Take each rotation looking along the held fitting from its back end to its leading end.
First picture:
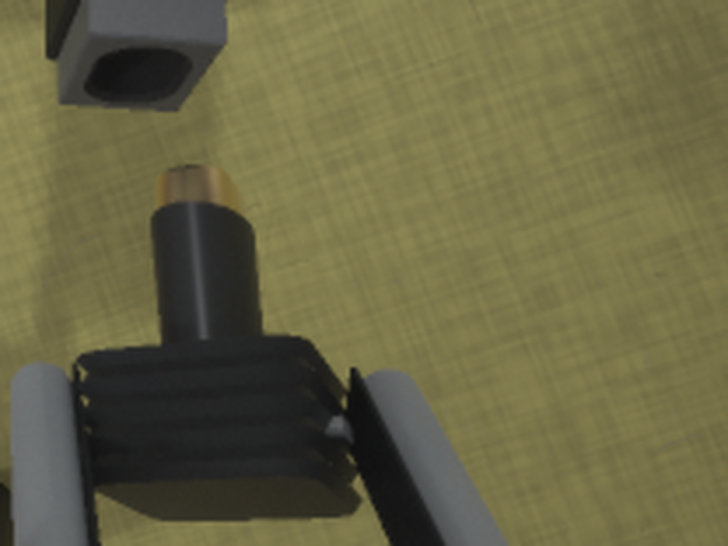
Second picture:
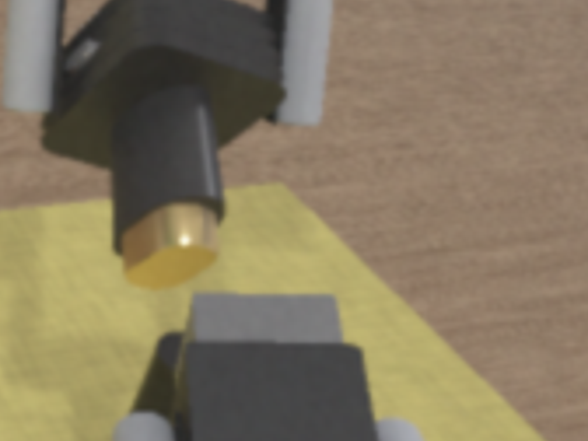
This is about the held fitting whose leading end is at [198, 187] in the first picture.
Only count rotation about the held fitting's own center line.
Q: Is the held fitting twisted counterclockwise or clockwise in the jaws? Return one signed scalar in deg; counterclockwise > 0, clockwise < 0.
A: 23.6

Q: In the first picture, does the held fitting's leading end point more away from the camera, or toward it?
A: away
